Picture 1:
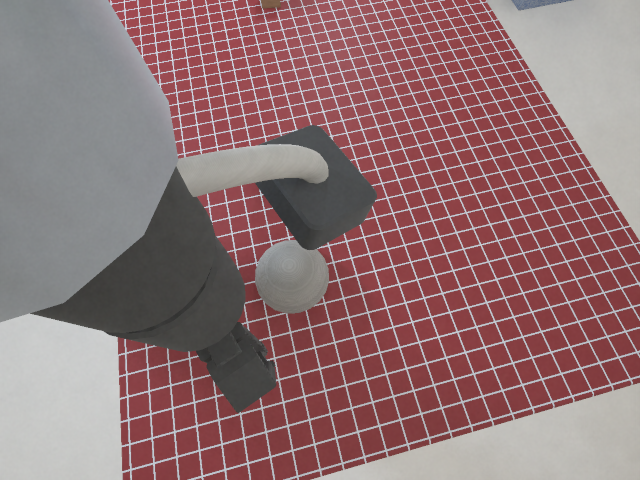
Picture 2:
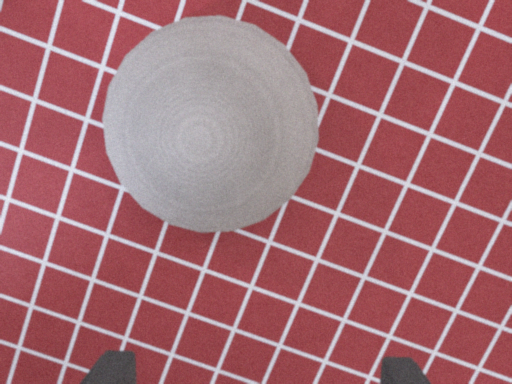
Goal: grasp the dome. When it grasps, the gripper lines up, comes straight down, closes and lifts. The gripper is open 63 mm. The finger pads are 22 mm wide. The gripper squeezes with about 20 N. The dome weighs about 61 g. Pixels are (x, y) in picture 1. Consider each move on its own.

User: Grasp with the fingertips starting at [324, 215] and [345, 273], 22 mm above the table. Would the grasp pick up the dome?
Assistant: No

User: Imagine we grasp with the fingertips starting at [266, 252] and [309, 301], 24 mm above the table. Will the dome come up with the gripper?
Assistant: No.
